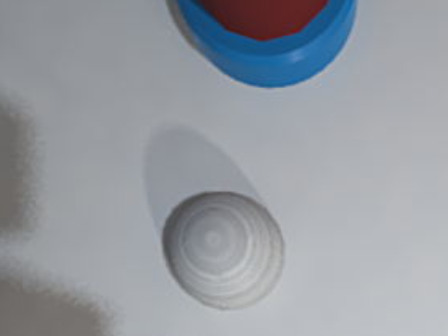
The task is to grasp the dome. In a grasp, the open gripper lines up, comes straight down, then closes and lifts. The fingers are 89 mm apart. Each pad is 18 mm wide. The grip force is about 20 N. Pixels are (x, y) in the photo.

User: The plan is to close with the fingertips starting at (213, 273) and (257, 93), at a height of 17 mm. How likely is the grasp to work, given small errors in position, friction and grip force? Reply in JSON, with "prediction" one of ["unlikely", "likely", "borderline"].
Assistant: {"prediction": "unlikely"}
